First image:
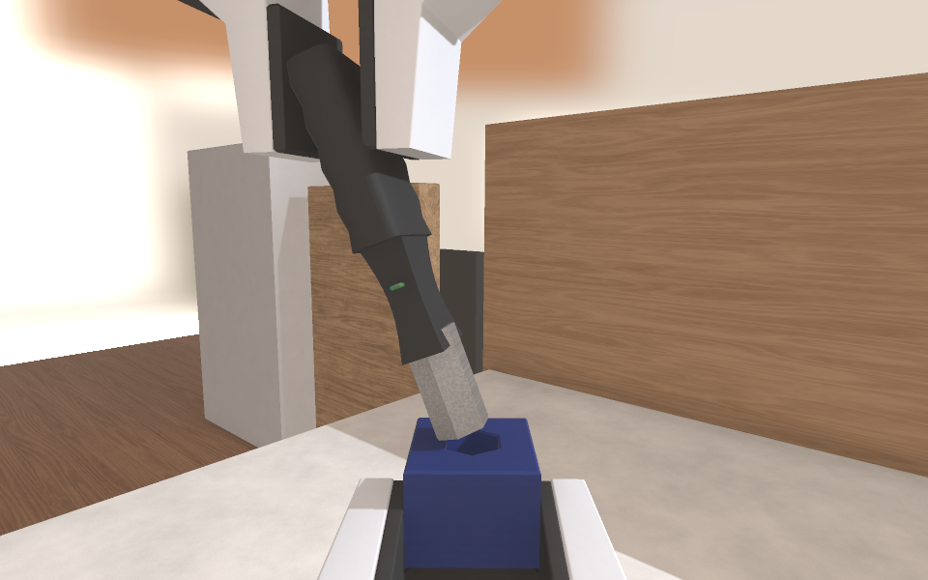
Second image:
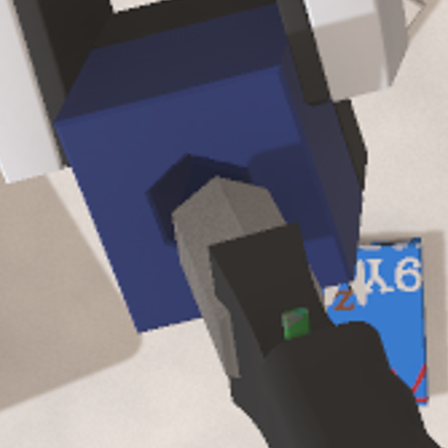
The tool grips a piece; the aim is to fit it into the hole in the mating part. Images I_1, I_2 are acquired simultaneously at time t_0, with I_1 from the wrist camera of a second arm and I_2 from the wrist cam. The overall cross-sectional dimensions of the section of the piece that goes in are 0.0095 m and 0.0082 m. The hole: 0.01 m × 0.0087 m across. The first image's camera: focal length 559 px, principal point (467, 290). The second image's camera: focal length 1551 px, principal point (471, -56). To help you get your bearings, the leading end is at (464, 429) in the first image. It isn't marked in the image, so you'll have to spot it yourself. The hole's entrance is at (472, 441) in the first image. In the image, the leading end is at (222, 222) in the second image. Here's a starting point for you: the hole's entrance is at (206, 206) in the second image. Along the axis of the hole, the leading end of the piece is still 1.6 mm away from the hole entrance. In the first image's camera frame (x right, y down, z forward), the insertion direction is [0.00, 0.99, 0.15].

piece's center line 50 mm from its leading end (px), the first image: (359, 143)
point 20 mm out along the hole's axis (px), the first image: (472, 321)
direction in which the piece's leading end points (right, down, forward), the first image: [0.34, 0.94, 0.03]
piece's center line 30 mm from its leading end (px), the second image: (323, 437)
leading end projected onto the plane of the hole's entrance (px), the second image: (225, 212)
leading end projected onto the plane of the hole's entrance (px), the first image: (464, 438)
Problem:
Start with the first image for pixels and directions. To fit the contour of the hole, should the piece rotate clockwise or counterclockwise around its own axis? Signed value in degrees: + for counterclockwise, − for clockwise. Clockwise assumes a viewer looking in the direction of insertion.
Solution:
11
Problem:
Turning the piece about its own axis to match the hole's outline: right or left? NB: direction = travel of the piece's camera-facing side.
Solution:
right
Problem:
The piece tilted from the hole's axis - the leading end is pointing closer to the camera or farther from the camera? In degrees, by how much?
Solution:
closer, 6°
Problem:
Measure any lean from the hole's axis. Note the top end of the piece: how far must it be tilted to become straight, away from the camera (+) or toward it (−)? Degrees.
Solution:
-6°
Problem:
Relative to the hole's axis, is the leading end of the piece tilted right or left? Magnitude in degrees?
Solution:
right, 20°
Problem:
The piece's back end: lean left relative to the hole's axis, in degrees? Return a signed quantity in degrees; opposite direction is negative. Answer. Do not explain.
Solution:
20
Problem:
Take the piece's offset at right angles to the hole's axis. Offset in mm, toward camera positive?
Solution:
-1.1 mm
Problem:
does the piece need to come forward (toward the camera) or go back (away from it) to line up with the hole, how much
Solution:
forward, 1.1 mm
